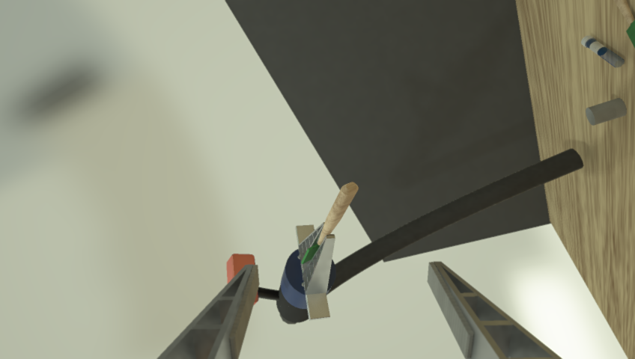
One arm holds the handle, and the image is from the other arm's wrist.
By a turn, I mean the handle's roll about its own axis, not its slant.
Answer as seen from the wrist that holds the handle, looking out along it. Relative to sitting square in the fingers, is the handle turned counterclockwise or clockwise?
Clockwise
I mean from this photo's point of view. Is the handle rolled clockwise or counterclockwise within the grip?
Counterclockwise
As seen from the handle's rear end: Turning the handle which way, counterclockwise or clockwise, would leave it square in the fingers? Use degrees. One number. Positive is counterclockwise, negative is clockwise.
24
